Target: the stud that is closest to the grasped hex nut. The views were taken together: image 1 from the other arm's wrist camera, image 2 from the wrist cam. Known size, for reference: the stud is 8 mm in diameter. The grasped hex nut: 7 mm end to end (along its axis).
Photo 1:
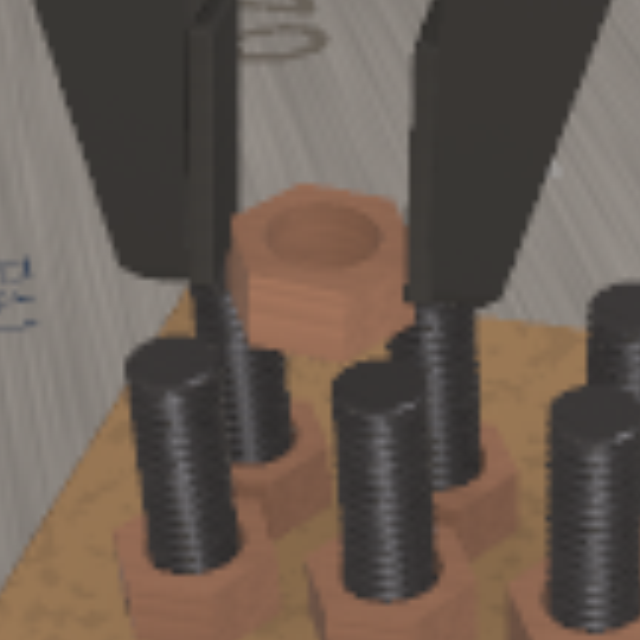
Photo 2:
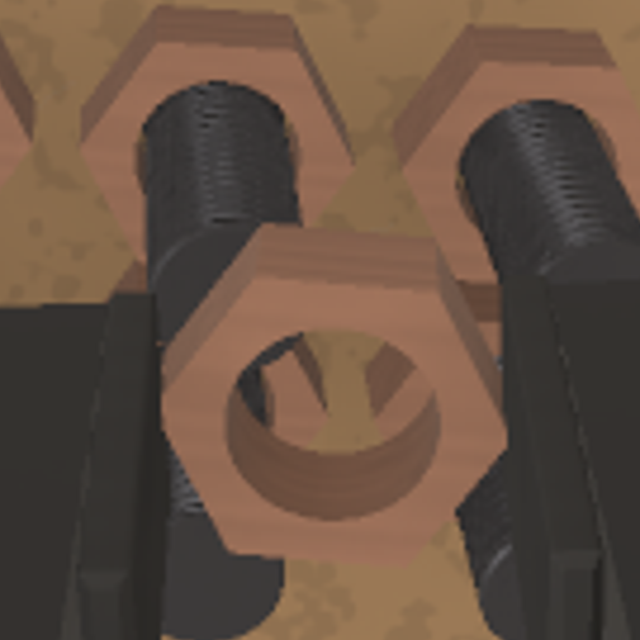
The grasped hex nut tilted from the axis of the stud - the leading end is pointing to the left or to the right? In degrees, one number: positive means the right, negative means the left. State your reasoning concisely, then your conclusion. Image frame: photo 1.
Leading end at (320, 308)
10 mm back along its center line: (323, 200)
If it were straight, that would be at (312, 196)
The difference has a component of 10.9 px to the right
At about 13.51 px/mm, that's 10.9 / 13.51 = 0.8 mm
Its rear end leans asin(0.8 / 10) = 5° that way, so its leading end points to the left
Final answer: -5
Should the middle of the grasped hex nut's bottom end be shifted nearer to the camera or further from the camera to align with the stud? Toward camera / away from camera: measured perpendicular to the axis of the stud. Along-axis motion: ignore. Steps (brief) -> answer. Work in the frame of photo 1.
Photo 1: leading end at (320, 308), stud at (379, 384)
Photo 2: leading end at (335, 363), stud at (230, 302)
Let g be the gap along the axis, d the offset away from photo 1's camera, and s the offset to the right in photo 1
s ≈ -4.2 mm
In photo 1 it looks 6.1 mm out along the axis: 0.82 g + 0.57 d + 0.01 s = 6.1
In photo 2 it looks 3.1 mm out along the axis: 0.42 g + 0.9 d + 0.14 s = 3.1
Solving: g = 6.9 mm, d = 0.9 mm
Final answer: nearer
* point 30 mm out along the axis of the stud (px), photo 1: (361, 40)
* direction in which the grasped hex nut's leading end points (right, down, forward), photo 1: [-0.08, 0.68, 0.73]
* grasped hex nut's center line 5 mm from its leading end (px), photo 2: (333, 408)
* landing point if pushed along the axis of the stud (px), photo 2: (323, 300)
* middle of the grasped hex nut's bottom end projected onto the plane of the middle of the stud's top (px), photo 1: (325, 380)
